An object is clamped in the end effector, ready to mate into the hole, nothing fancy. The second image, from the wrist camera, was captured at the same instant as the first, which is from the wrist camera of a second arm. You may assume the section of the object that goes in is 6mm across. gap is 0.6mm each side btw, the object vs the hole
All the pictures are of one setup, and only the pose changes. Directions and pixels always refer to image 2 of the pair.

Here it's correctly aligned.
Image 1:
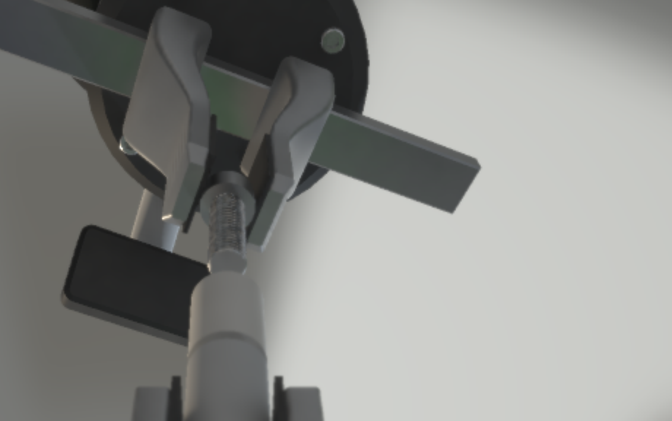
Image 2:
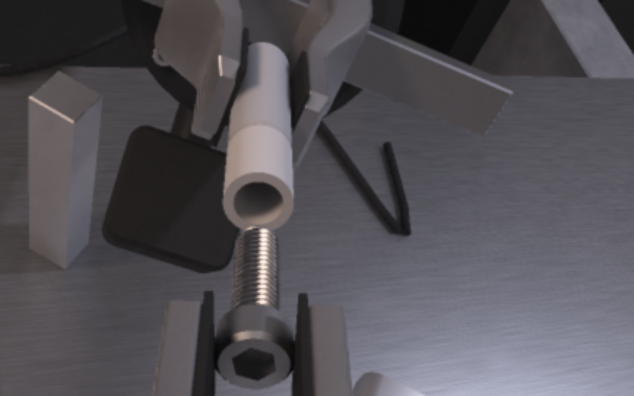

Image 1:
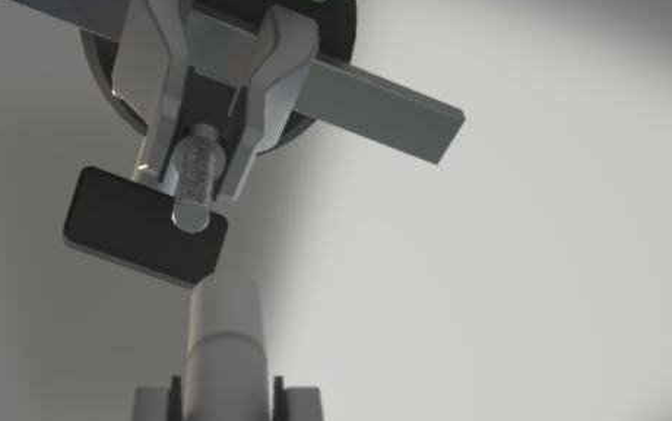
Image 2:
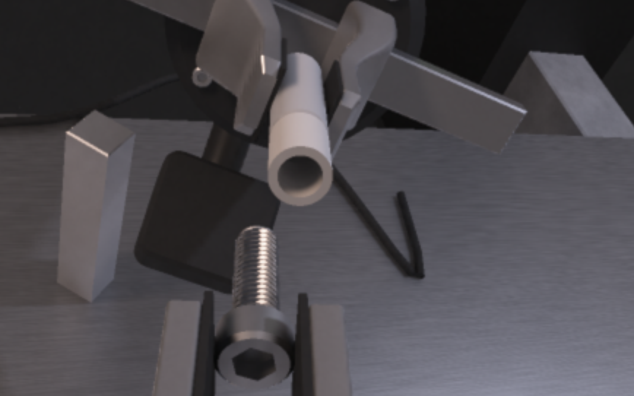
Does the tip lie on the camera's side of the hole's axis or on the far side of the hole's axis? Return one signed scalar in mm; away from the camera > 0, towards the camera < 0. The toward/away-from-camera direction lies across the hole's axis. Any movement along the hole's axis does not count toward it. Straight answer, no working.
-0.6
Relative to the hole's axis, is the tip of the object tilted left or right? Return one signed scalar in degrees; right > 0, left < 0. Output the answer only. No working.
-1

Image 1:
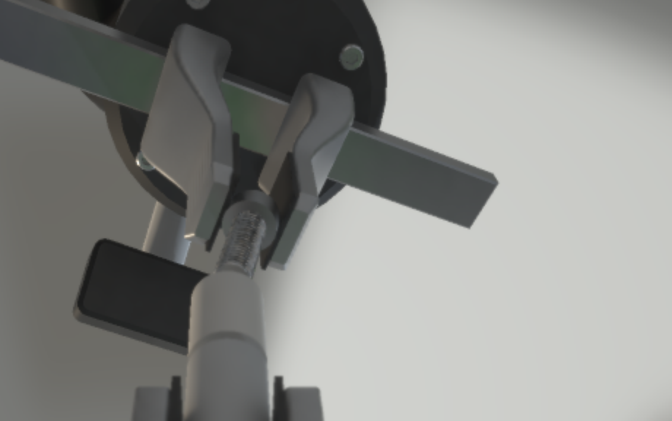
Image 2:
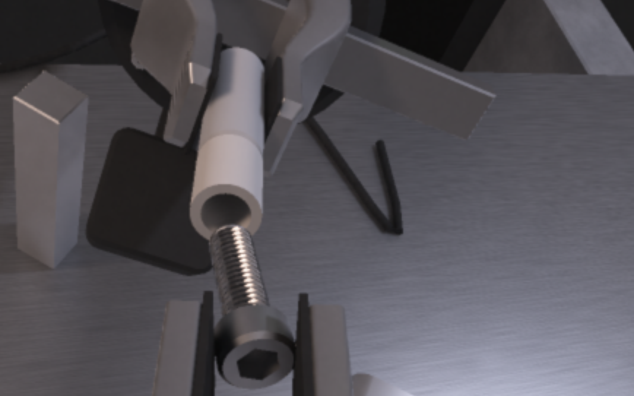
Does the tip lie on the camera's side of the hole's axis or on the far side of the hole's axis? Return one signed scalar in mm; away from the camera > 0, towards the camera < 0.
-0.9
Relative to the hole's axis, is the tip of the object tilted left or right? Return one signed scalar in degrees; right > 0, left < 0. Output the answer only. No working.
-10

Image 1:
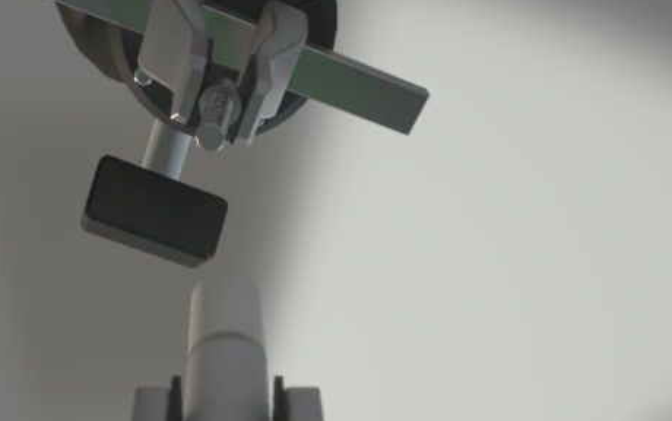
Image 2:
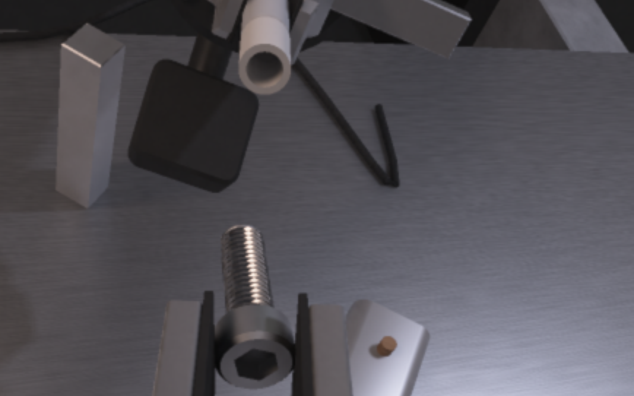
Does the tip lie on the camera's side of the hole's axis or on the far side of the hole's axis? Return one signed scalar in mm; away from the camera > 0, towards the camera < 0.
-2.6
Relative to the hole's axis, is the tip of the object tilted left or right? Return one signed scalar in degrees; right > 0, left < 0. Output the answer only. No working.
-6
